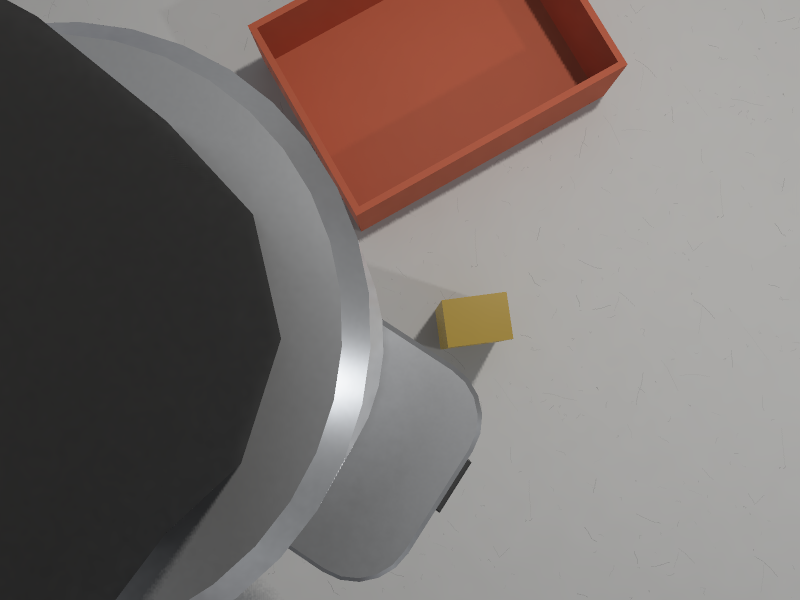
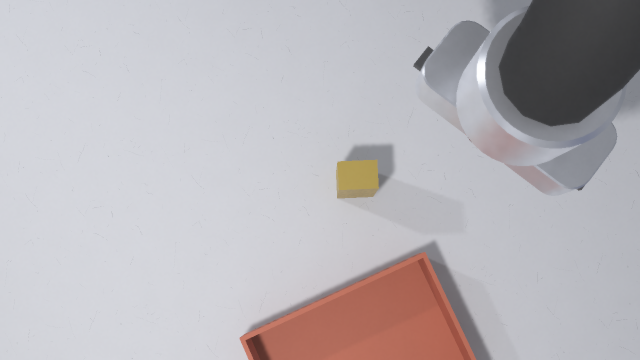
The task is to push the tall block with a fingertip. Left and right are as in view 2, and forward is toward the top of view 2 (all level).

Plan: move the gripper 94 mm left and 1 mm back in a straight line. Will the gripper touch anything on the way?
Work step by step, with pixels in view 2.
Path of the gripper's tip: (478, 139) to (349, 140)
Height above the table: 177 mm to 177 mm
Nothing is in the way.
Answer: No.
